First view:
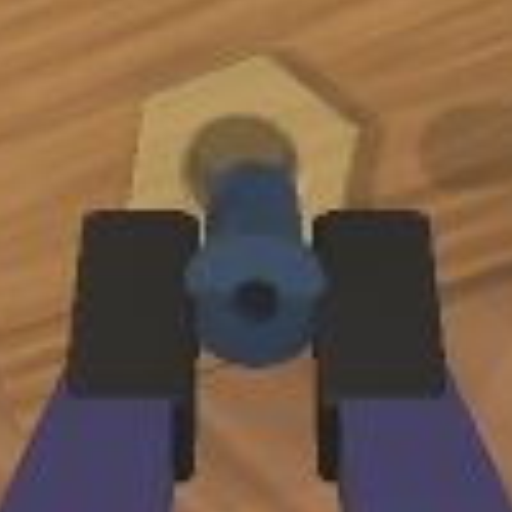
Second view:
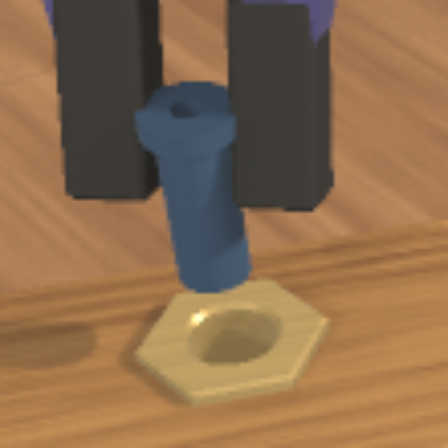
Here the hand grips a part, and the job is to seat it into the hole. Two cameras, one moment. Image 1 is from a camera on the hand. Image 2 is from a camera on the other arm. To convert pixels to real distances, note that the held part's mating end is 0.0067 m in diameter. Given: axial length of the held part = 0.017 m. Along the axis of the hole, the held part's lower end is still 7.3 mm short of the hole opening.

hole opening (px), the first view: (242, 173)
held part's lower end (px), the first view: (252, 206)
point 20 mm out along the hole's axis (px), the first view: (245, 274)
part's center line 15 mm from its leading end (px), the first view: (255, 286)
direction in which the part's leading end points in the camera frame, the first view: [-0.01, -0.36, 0.93]
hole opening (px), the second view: (232, 332)
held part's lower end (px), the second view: (215, 271)
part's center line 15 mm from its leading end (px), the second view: (191, 133)
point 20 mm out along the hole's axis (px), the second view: (202, 154)
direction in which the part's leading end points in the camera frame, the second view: [0.03, 0.78, 0.63]
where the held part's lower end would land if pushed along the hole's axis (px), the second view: (225, 332)
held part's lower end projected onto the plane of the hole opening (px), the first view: (251, 172)

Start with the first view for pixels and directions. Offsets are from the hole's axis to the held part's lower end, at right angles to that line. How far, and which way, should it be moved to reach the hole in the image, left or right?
1 mm left

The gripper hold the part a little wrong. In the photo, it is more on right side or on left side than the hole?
Right side

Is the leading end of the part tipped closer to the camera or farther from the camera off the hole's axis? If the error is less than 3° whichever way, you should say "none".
none
